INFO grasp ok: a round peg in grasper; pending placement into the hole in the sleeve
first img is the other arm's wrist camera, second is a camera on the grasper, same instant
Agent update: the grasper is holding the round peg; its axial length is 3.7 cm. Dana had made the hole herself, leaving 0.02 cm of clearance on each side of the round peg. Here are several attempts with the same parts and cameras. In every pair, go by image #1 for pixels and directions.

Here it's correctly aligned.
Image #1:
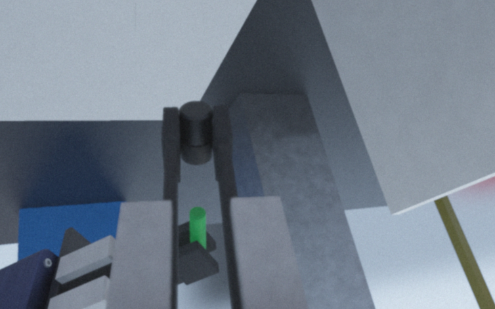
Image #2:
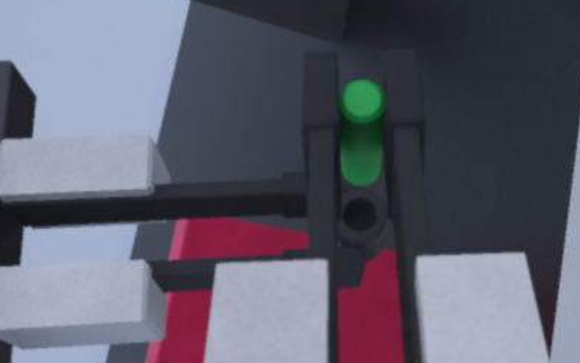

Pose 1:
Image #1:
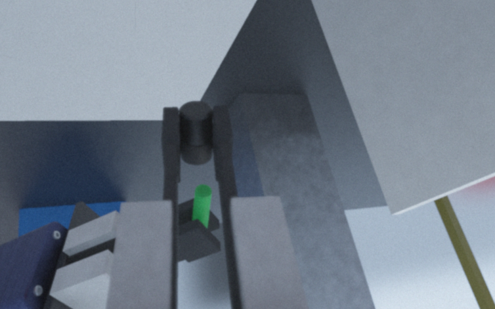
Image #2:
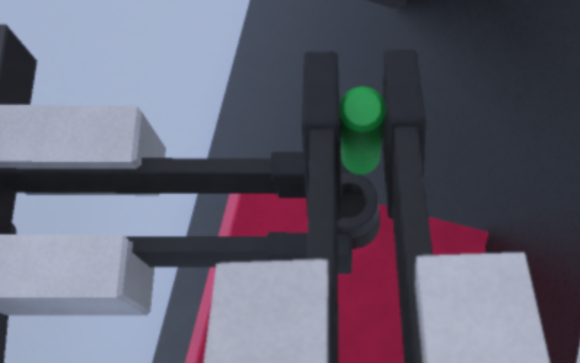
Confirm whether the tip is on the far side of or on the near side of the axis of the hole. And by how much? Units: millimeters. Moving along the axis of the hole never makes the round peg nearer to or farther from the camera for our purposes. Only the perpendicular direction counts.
Far side, 4.0 mm

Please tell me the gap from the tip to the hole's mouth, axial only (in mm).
24.1 mm
